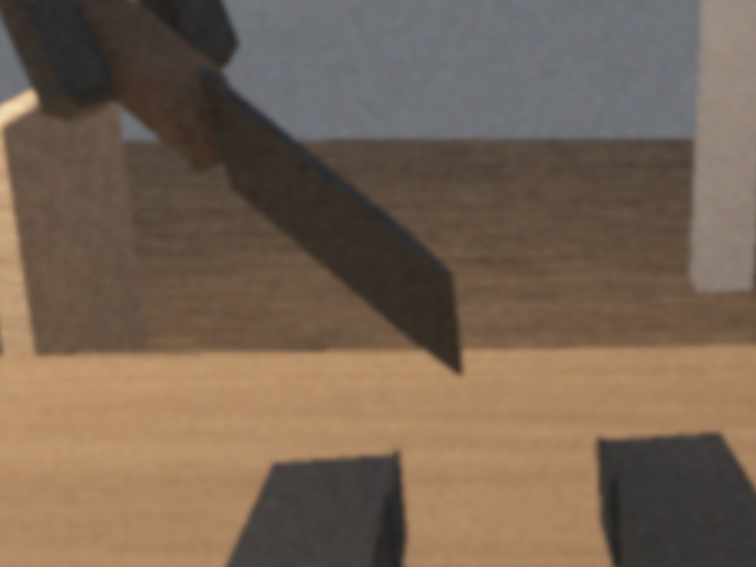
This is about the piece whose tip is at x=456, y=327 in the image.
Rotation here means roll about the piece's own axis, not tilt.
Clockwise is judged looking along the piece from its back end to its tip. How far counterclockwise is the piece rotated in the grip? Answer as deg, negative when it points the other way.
-13
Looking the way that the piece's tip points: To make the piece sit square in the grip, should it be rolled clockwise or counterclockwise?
counterclockwise
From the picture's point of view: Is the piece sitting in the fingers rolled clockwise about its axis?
no
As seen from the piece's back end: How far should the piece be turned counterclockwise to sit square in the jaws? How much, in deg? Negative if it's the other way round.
13
